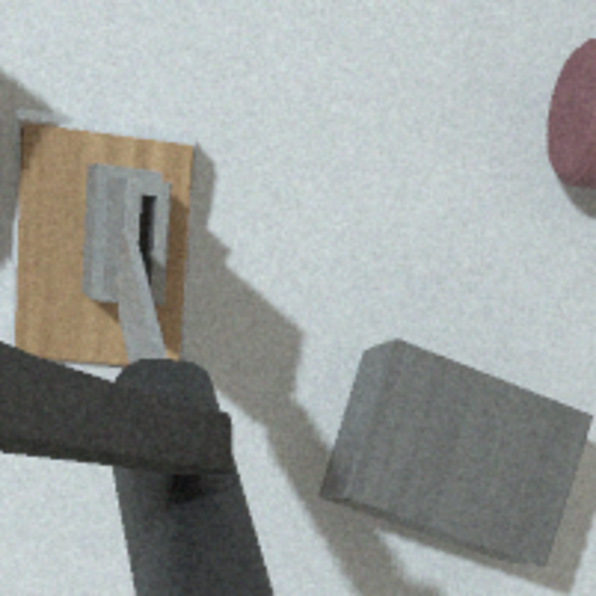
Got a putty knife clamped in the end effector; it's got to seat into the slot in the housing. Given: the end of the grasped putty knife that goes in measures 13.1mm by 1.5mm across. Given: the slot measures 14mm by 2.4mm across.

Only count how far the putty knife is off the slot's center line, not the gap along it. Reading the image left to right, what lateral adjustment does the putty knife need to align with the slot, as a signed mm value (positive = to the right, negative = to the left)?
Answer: +4.1 mm
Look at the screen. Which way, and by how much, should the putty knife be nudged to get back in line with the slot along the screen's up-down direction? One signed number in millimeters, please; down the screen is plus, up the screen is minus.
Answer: -1.6 mm
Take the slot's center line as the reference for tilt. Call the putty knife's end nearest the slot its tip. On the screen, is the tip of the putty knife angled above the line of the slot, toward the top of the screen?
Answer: Yes
